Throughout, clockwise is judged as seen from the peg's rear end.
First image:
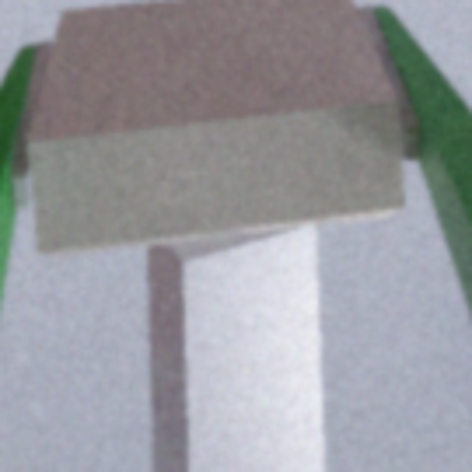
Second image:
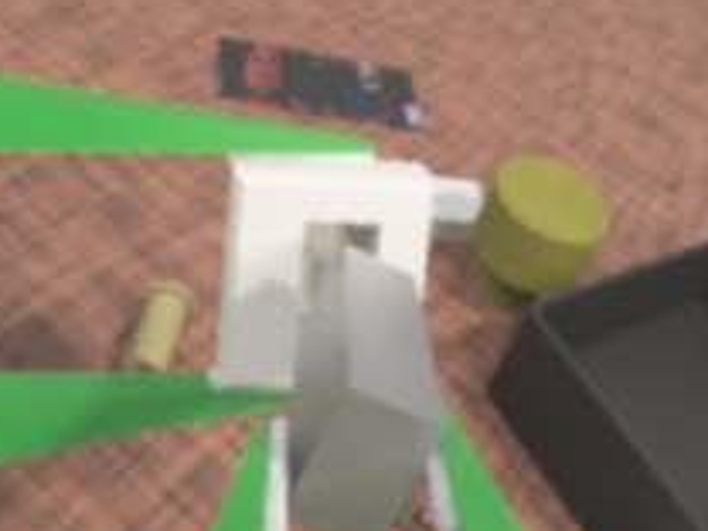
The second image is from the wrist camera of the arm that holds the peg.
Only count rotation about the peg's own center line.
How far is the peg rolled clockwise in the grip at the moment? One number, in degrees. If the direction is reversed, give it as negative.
31
